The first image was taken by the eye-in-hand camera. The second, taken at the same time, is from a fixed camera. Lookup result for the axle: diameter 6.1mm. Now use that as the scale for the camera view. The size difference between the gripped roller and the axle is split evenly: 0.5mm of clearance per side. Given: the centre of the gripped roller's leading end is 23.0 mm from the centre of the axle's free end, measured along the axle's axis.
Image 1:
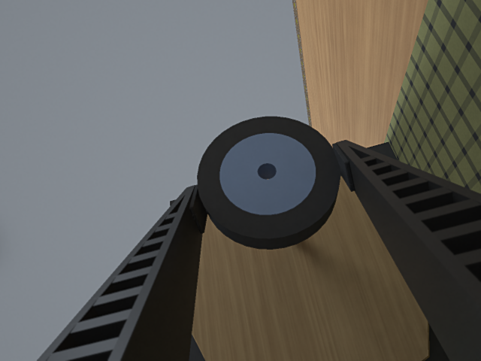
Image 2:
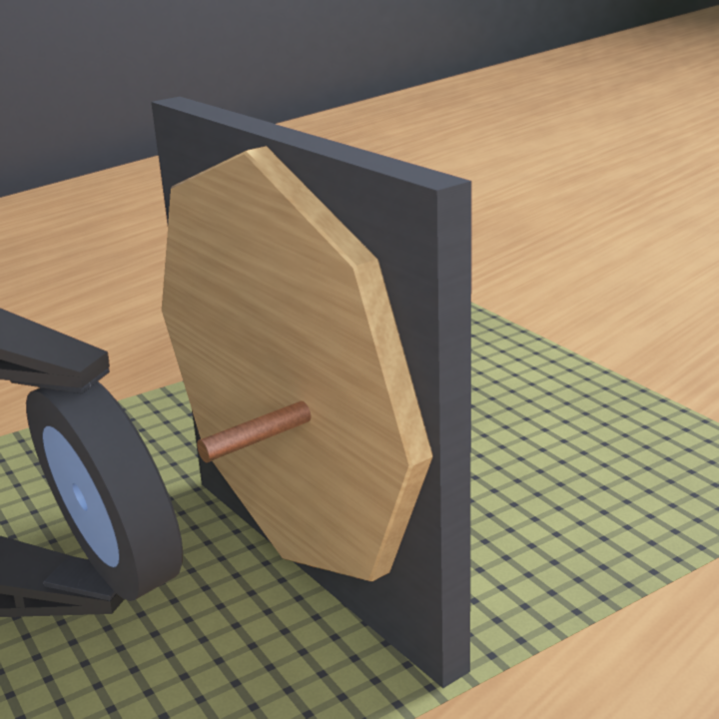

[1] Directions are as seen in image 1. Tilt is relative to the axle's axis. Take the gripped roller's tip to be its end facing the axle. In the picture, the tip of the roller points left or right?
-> left
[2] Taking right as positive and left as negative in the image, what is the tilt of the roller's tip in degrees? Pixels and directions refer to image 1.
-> -6°
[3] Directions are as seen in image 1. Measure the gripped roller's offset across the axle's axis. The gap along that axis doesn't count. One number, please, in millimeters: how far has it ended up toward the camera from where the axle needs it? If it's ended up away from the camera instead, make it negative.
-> -4.6 mm
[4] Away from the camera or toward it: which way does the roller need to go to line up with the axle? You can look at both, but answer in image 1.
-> toward
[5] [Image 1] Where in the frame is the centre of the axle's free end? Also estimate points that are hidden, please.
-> (288, 215)
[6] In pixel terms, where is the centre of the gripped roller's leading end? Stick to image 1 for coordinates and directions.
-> (268, 186)
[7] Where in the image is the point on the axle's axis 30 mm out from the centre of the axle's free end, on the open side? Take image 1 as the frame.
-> (280, 184)
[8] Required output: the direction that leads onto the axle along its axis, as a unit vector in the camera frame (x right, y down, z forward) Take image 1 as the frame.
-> [0.22, 0.48, 0.85]
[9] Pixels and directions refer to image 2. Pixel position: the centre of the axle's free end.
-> (203, 451)
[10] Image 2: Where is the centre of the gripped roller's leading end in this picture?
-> (125, 474)
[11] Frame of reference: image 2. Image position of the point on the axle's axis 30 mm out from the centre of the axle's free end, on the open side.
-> (92, 494)
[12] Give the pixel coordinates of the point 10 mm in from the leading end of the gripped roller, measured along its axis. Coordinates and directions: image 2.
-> (86, 493)
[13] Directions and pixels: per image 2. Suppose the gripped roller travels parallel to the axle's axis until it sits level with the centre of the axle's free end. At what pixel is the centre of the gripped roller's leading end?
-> (209, 441)
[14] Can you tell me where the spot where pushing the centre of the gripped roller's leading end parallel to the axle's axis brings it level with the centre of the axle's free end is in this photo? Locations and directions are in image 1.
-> (276, 209)
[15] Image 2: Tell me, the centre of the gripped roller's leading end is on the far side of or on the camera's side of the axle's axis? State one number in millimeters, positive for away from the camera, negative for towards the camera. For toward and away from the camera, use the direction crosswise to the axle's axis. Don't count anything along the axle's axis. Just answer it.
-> -6.4
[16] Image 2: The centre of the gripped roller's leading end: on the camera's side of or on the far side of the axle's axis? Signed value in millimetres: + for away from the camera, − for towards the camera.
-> -6.4
